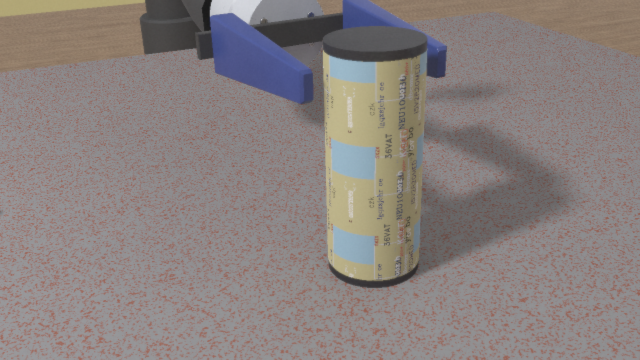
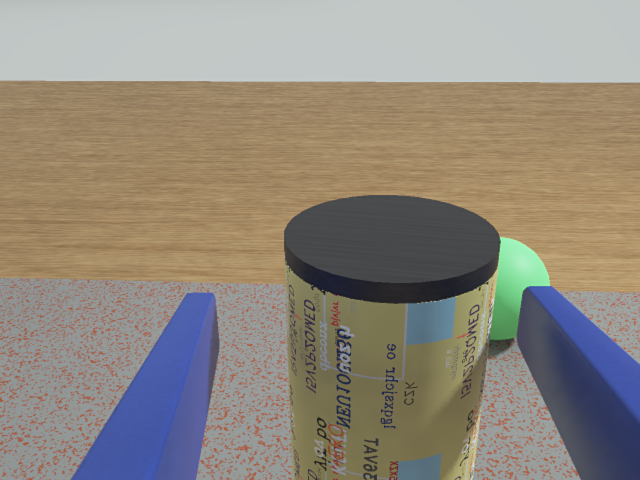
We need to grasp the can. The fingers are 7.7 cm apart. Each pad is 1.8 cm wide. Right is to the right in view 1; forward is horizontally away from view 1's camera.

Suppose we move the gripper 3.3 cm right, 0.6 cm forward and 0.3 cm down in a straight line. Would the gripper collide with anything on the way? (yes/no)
yes
